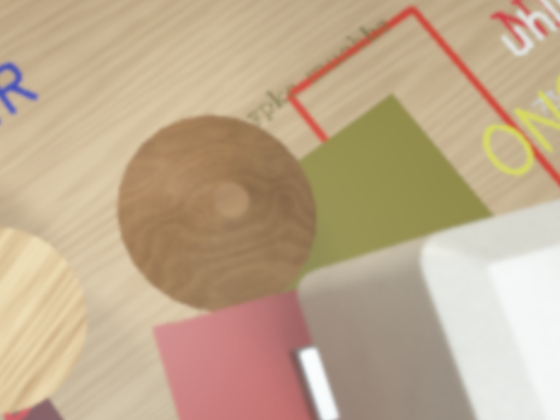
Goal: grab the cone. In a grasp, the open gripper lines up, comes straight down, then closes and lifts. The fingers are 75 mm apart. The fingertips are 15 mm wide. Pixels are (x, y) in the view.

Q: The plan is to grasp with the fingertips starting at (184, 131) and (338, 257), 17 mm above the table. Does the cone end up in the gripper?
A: No.
